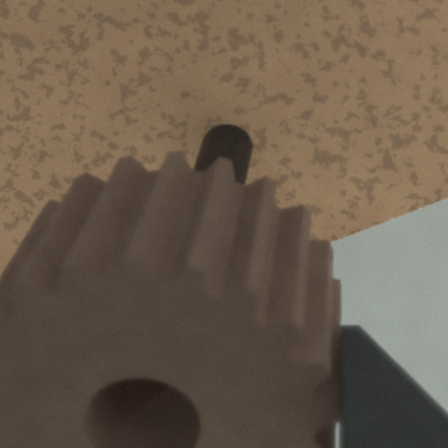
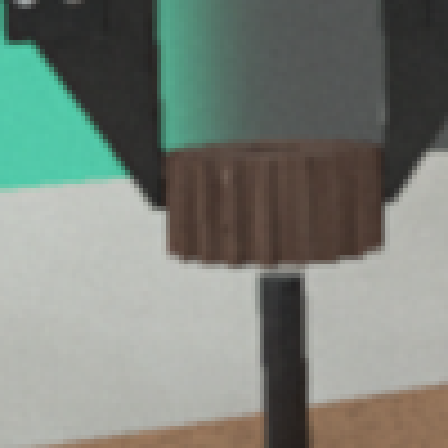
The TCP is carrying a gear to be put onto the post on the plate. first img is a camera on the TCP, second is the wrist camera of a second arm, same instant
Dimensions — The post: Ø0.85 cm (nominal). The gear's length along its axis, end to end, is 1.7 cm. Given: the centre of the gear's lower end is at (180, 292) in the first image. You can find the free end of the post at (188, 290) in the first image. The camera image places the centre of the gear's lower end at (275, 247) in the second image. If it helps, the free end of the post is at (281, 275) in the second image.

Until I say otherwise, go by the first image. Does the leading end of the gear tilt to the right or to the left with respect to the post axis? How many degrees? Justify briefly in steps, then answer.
Leading end at (180, 292)
10 mm back along its center line: (160, 362)
If it were straight, that would be at (161, 362)
The difference has a component of 0.7 px to the left
At about 9.63 px/mm, that's 0.7 / 9.63 = 0.1 mm
Its back end leans asin(0.1 / 10) = 1° that way, so its leading end points to the right
Answer: 1 degree right
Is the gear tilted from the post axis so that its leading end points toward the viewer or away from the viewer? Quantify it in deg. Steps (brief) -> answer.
If it were straight, the gear would be seen about 43° from end-on
It's seen about 43° from end-on
Its back end leans 43 - 43 = 0°
Answer: 0 degrees
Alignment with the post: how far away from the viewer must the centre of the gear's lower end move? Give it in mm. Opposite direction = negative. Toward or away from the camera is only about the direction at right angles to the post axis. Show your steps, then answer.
The first image: leading end at (180, 292), post at (188, 290)
The second image: leading end at (275, 247), post at (281, 275)
Let g be the gap along the axis, d the offset away from the first image's camera, and s the offset to the right in the first image
s ≈ -0.9 mm
In the first image it looks 0.4 mm out along the axis: 0.68 g + 0.73 d = 0.4
In the second image it looks 4.7 mm out along the axis: 0.98 g + 0.18 d + 0.06 s = 4.7
Solving: g = 5.7 mm, d = -4.8 mm
Answer: 4.8
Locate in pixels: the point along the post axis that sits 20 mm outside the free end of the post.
(149, 436)
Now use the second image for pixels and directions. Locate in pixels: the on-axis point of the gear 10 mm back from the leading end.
(273, 190)
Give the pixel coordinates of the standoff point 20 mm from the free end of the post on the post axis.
(276, 162)
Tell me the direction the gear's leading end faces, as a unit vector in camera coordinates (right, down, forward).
[0.03, 0.97, 0.23]
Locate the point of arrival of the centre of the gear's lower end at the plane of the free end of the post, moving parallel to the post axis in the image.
(277, 280)
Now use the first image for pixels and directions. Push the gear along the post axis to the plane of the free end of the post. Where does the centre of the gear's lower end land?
(190, 258)
